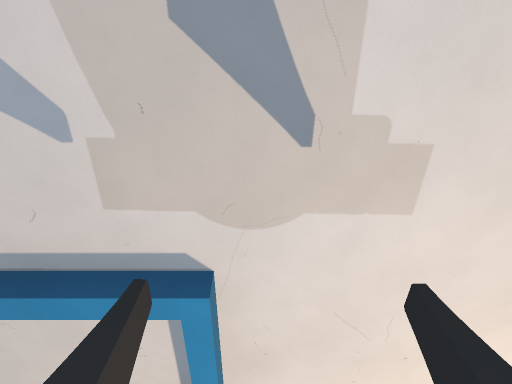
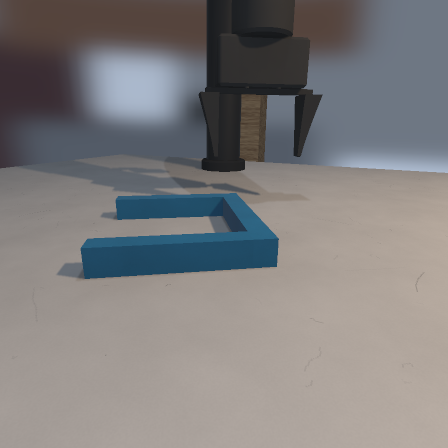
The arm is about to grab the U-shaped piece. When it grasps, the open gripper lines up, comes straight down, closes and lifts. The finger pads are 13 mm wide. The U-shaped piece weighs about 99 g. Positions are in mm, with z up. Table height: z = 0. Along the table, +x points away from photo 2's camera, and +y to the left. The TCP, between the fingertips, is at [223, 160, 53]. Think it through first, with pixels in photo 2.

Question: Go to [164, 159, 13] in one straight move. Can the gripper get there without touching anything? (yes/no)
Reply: Path of the gripper's tip: [257, 156] to [262, 202]
Height above the table: 53 mm to 13 mm
After 61 mm, a finger hits the U-shaped piece at [214, 197].
Answer: no
